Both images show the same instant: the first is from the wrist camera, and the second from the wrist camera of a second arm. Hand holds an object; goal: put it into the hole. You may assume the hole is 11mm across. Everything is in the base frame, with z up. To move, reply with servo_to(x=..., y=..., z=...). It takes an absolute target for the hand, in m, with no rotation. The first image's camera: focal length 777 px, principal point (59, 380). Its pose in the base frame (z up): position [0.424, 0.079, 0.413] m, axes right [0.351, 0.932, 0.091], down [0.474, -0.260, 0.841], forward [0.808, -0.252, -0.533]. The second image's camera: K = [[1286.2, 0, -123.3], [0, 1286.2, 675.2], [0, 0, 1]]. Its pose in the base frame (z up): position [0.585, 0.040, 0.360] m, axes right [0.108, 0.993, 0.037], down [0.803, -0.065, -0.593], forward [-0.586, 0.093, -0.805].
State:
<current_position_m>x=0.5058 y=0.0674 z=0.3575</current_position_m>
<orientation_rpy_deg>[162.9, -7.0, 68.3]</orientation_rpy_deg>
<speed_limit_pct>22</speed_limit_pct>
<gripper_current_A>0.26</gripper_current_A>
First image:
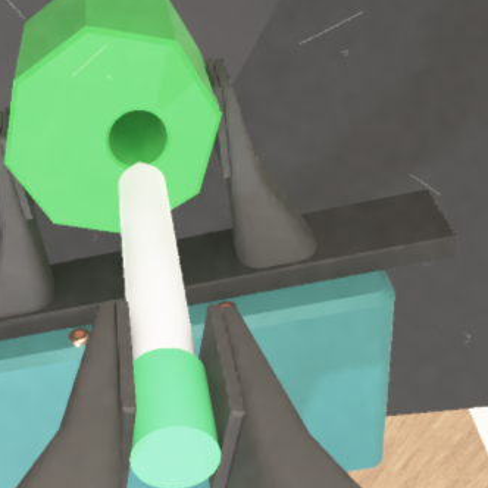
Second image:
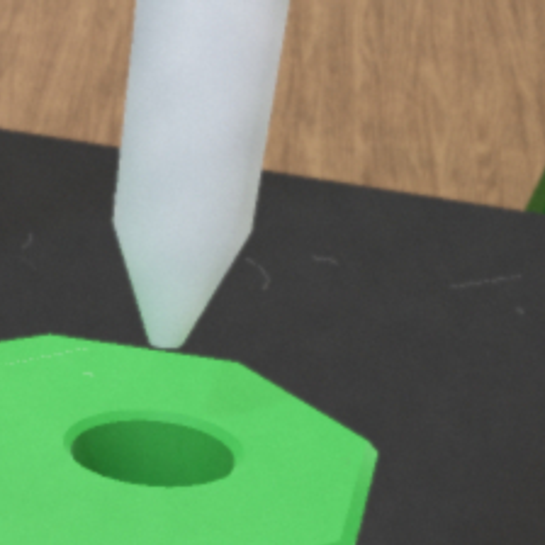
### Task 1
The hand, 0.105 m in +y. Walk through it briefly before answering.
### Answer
Now at x=0.5058 y=0.0674 z=0.3575
Move by x=0.0000 y=0.1050 z=0.0000
x: 0.5058 + 0.0000 = 0.5058
y: 0.0674 + 0.1050 = 0.1724
z: 0.3575 + 0.0000 = 0.3575
So: servo_to(x=0.5058, y=0.1724, z=0.3575)

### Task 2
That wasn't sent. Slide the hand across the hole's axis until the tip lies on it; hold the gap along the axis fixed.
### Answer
servo_to(x=0.5043, y=0.0681, z=0.3570)
